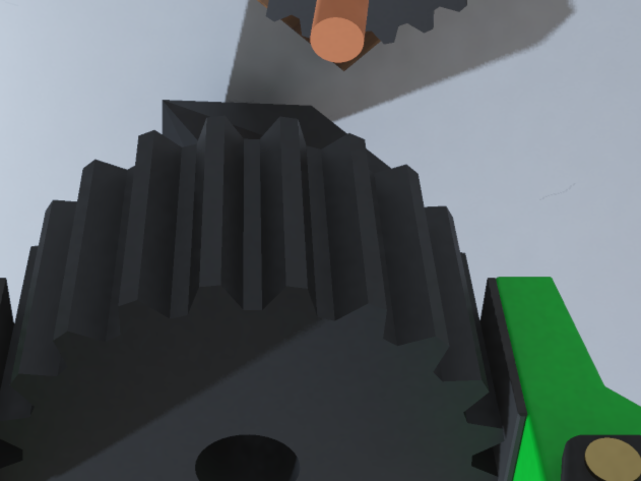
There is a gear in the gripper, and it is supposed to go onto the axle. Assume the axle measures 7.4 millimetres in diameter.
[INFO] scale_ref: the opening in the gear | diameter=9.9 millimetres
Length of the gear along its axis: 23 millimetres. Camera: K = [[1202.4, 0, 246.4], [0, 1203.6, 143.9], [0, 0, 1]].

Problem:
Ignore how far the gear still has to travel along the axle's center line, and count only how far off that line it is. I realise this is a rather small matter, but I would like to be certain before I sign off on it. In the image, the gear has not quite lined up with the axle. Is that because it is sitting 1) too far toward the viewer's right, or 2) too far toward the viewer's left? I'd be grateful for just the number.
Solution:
2

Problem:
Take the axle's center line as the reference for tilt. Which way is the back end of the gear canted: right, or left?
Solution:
It's canted right.

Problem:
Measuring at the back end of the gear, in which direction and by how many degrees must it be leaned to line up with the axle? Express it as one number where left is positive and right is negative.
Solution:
+8°

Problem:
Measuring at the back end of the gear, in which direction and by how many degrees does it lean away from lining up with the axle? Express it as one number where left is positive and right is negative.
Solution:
-8°

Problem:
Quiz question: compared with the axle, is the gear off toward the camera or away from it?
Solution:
Away from it

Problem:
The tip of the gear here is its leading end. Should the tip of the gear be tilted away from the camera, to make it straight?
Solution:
No

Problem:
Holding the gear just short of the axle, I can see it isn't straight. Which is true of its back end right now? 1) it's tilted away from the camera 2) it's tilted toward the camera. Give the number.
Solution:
2

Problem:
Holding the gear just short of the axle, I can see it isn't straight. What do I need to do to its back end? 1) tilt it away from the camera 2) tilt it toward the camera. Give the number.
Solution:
1
